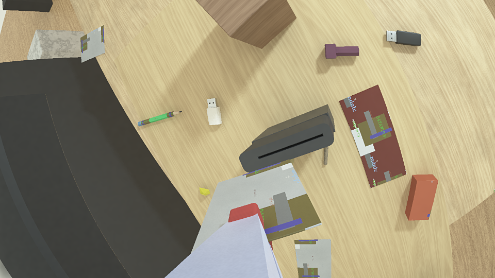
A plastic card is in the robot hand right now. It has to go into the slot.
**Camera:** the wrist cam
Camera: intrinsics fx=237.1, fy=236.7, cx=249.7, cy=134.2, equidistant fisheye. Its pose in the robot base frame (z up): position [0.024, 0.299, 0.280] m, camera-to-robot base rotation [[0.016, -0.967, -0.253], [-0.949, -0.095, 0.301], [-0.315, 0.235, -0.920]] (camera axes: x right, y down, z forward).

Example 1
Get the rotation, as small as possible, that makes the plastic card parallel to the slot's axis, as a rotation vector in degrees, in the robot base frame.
[-17, -5, 0]

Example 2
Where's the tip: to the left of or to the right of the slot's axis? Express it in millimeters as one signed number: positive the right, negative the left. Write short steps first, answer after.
Tip at (253, 171), slot at (289, 147)
Gap along the axis ≈ 24.4 mm
Pushed straight in, it lands at (262, 160)
Its miss has a component of 26.4 px to the left
Scale that way ≈ 1.25 px/mm
Offset = 26.4 / 1.25 = 21.1 mm
Answer: -21.1

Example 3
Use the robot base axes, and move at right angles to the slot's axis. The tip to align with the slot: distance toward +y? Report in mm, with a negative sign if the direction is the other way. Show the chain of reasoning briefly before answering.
Move to the right ≈ 21.1 mm, along [0.02, -1.00, 0.00]
Move toward the bottom of the picture ≈ -13.1 mm, along [-1.00, -0.02, 0.00]
y: 21.1 × -1.0 + -13.1 × -0.02 = -20.8 mm
Answer: -20.8

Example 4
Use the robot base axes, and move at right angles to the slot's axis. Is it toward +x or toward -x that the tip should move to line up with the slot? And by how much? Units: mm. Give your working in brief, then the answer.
Move to the right ≈ 21.1 mm, along [0.02, -1.00, 0.00]
Move toward the bottom of the picture ≈ -13.1 mm, along [-1.00, -0.02, 0.00]
x: 21.1 × 0.02 + -13.1 × -1.0 = 13.5 mm
Answer: +x, 13.5 mm

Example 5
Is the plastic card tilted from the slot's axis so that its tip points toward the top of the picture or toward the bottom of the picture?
down

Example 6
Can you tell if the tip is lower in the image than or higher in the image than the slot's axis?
lower

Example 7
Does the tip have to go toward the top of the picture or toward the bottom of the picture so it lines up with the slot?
up

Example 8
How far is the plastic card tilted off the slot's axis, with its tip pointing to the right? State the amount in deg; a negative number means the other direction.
-17

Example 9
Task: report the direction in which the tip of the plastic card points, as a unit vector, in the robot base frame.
[-0.08, 0.30, -0.95]

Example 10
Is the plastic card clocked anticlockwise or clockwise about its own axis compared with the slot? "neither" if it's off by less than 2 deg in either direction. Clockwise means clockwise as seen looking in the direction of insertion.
clockwise

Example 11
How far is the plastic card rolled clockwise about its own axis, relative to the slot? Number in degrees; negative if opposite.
5

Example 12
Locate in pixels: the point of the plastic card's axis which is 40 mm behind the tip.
(253, 195)

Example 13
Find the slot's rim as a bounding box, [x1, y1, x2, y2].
[258, 134, 322, 159]

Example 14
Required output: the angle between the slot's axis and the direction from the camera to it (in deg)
19 deg

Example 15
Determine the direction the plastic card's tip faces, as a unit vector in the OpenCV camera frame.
[0.02, -0.18, 0.98]

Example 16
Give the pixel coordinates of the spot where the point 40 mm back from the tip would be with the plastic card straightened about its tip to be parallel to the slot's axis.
(231, 198)

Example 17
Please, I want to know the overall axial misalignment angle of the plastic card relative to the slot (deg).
18 deg
